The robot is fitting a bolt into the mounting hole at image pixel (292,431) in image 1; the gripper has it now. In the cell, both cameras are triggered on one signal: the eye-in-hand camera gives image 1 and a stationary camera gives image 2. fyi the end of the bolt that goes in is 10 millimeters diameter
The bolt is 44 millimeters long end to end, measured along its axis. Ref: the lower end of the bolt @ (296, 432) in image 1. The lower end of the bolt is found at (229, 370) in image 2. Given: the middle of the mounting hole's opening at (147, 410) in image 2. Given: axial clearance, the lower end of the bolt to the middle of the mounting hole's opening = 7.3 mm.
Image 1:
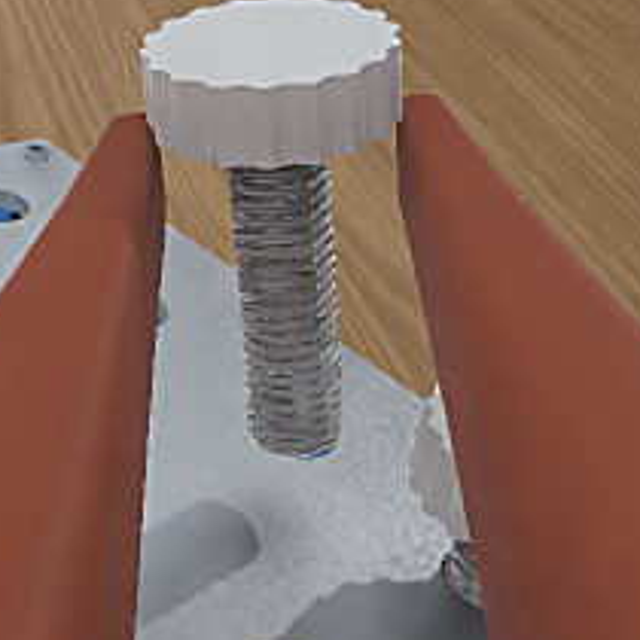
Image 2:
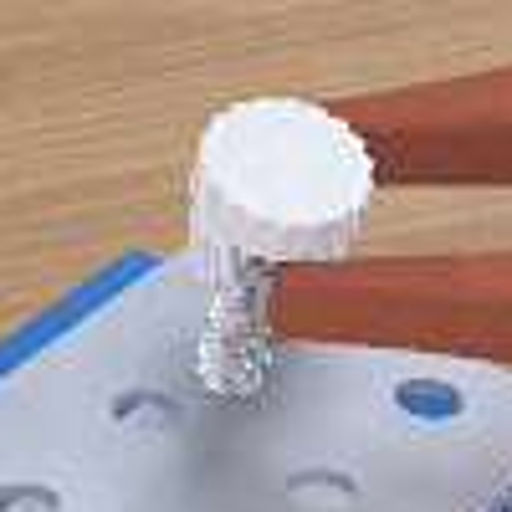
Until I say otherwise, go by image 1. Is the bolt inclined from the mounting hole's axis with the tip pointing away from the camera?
Yes
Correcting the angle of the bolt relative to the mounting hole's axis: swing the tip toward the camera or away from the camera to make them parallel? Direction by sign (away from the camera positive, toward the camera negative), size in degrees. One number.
-4.2
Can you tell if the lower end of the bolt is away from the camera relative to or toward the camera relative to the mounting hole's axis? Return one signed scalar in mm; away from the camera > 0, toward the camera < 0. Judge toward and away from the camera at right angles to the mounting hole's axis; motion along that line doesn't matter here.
-11.2
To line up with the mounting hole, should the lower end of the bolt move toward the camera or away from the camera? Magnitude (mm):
Away, 11.2 mm
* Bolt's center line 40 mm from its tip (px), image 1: (273, 78)
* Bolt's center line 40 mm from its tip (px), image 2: (281, 180)
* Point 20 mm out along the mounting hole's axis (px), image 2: (159, 293)
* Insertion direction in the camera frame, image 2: [-0.12, 0.88, 0.46]
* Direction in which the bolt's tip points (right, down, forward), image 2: [-0.21, 0.71, 0.67]
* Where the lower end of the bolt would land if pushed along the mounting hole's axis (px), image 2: (224, 411)
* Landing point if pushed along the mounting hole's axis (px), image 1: (281, 486)
